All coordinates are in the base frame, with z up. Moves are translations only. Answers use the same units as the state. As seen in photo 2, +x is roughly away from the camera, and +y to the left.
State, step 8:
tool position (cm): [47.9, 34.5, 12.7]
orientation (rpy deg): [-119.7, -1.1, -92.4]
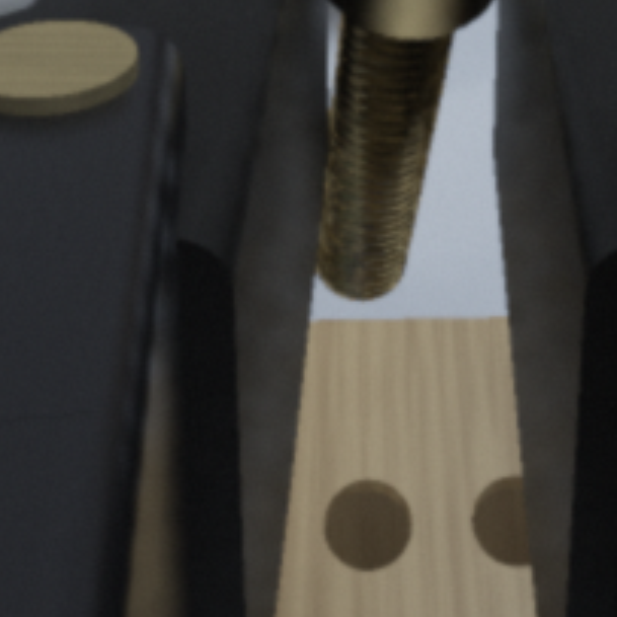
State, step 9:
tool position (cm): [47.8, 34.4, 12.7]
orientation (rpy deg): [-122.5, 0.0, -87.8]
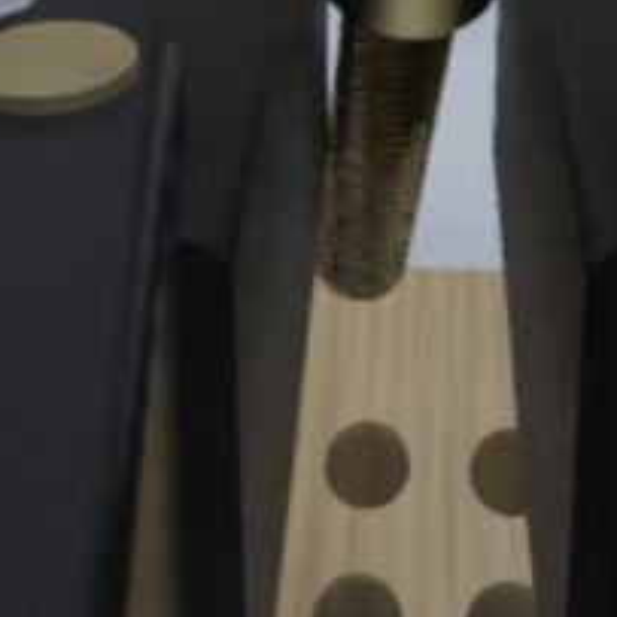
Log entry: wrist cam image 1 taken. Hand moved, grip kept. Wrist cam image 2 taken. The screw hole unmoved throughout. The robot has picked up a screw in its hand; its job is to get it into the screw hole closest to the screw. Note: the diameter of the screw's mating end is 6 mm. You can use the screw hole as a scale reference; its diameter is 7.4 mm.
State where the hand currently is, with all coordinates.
[47.8, 34.4, 12.7]
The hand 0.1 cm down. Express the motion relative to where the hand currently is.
[0.0, 0.0, -0.1]
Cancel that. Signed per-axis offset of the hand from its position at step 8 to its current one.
[-0.1, -0.1, 0.0]
